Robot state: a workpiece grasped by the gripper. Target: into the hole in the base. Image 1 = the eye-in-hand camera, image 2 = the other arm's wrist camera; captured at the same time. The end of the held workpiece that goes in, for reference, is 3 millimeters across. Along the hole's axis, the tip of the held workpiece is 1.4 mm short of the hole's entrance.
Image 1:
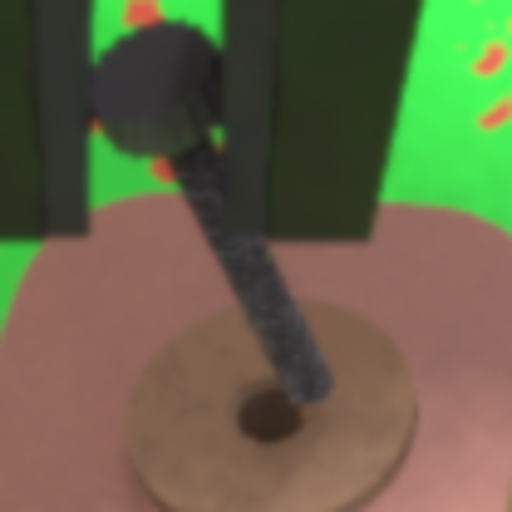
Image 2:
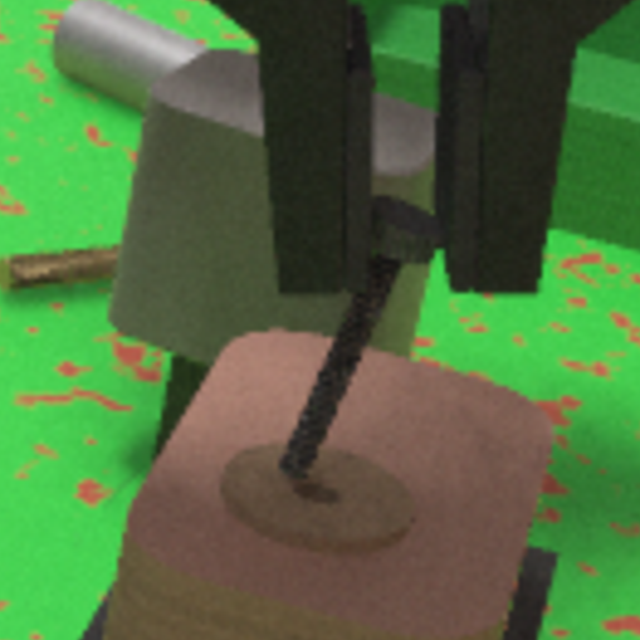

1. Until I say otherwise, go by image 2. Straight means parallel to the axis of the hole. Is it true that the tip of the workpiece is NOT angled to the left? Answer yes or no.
no
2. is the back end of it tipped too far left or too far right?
right
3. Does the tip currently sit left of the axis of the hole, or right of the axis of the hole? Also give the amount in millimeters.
3 mm left
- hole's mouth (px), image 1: [268, 410]
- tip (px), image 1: [311, 389]
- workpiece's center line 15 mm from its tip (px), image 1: [225, 219]
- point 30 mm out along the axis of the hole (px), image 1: [182, 28]
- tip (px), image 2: [292, 471]
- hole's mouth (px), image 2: [319, 489]
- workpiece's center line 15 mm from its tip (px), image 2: [356, 329]
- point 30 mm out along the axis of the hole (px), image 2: [388, 182]
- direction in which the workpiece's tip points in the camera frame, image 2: [-0.39, 0.85, 0.36]
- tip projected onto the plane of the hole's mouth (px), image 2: [289, 485]
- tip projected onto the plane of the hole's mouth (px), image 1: [314, 404]
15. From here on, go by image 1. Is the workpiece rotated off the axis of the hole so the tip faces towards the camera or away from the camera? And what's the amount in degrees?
1.9° towards
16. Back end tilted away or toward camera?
away
